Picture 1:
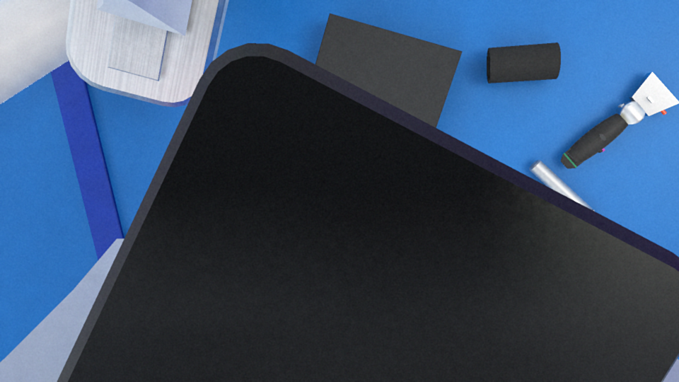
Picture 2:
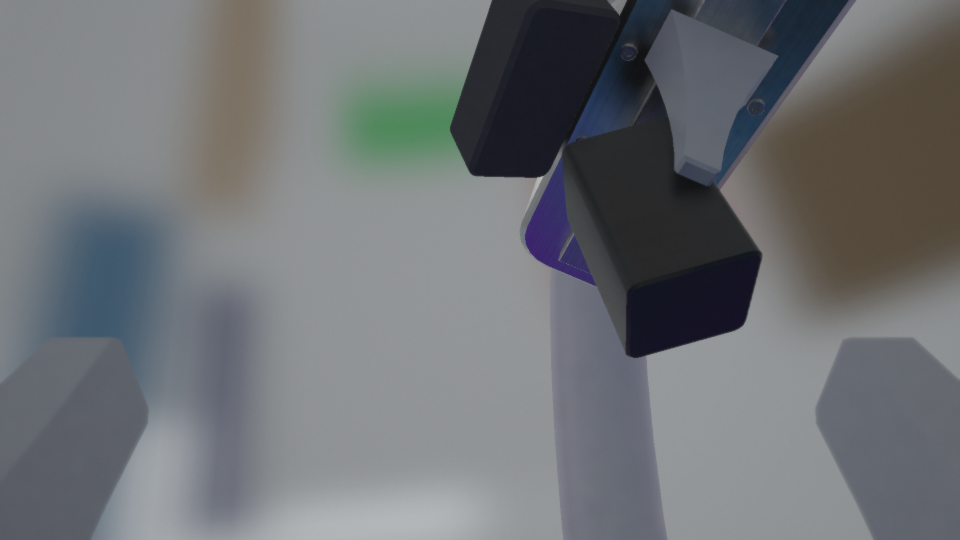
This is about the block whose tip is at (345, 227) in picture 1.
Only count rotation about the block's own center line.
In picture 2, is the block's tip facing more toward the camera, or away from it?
Toward

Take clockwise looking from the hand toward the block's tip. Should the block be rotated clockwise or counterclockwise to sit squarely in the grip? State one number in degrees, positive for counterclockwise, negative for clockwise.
+27.3
